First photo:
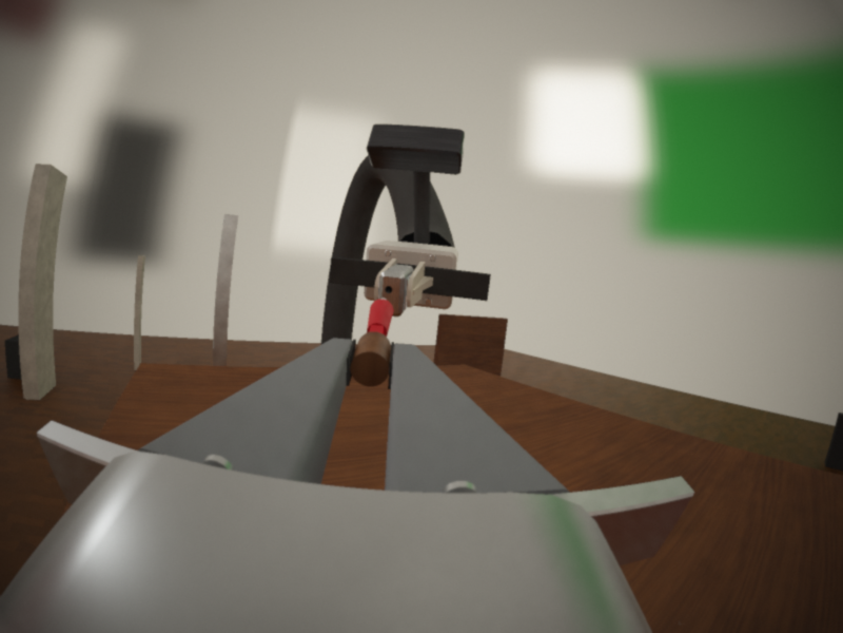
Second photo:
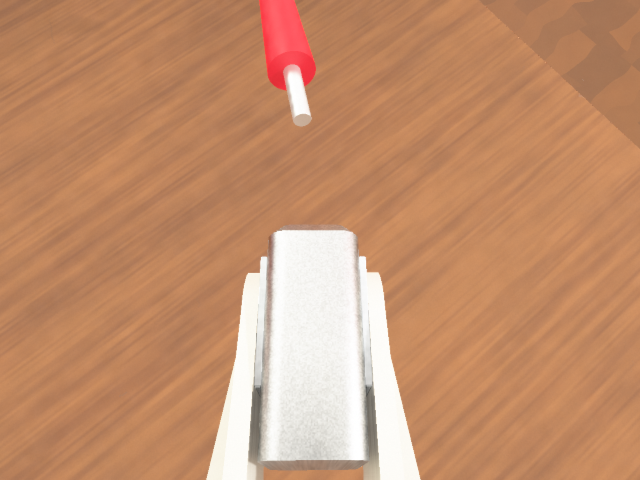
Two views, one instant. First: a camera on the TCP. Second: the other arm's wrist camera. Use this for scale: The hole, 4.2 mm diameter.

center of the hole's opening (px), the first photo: [388, 289]
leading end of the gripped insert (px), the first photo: [383, 301]
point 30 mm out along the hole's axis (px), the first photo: [376, 300]
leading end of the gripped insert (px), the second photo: [302, 120]
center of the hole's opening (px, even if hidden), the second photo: [320, 245]
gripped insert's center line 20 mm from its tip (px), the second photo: [288, 56]
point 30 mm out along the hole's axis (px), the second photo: [319, 119]
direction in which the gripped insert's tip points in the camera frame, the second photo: [0.18, 0.85, -0.49]
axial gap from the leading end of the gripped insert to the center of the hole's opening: 30 mm
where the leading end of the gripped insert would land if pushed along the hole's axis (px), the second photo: [300, 245]
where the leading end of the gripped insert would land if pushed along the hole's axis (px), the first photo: [394, 290]
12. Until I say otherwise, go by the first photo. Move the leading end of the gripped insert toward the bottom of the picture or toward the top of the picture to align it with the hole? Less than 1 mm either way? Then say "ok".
ok
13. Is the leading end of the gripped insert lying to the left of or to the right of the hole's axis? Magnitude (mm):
4 mm right
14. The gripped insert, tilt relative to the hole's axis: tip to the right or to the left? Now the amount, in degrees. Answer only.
10° left
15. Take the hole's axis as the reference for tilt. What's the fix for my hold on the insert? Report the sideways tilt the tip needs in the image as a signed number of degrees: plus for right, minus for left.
10°
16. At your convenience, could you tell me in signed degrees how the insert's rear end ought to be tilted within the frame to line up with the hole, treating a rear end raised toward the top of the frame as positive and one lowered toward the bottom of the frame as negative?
+3°
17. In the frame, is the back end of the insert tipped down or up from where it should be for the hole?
down
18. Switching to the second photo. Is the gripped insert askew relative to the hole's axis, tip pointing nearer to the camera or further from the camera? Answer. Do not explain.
nearer
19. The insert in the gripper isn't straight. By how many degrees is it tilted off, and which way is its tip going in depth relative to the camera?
2°, tip toward the camera
